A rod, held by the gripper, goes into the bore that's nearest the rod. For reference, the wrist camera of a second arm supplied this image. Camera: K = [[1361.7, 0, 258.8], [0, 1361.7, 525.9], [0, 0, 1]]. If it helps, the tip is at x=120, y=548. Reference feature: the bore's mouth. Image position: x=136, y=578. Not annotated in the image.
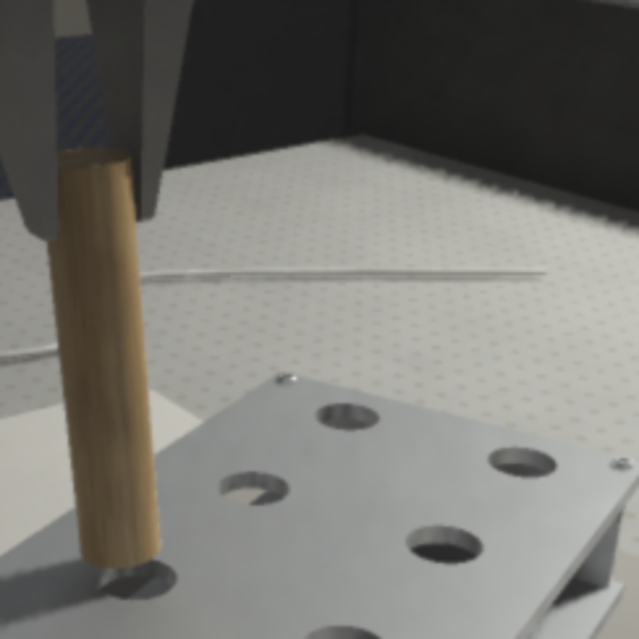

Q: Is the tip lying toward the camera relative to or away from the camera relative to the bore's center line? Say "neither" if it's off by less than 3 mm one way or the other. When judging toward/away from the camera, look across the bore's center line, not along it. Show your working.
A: Tip at x=120, y=548, bore at x=136, y=578
Gap along the axis ≈ 5.8 mm
Pushed straight in, it lands at x=121, y=569
Its miss has a component of 9.5 px away from the camera
Scale that way ≈ 2.15 px/mm
Offset = 9.5 / 2.15 = 4.4 mm
Answer: away

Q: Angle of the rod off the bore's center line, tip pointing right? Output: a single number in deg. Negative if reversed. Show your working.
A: Tip at x=120, y=548
50 mm back along its center line: x=102, y=351
If it were straight, that would be at x=116, y=353
The difference has a component of 14.1 px left
At about 4.53 px/mm, that's 14.1 / 4.53 = 3.1 mm
Its tail end leans asin(3.1 / 50) = 4° that way, so its tip points right
Answer: +4

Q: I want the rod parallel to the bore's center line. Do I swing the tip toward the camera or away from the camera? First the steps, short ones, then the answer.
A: If it were straight, the rod would be seen about 60° from end-on
It's seen about 62° from end-on
Its tail end leans 62 - 60 = 2° away from the camera, so its tip points toward the camera
Answer: away
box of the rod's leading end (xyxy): [80, 529, 160, 568]
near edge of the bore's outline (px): x=136, y=600
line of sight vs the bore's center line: 59 degrees
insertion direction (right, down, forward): [-0.03, 0.87, 0.49]
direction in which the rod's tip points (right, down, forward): [0.03, 0.88, 0.47]
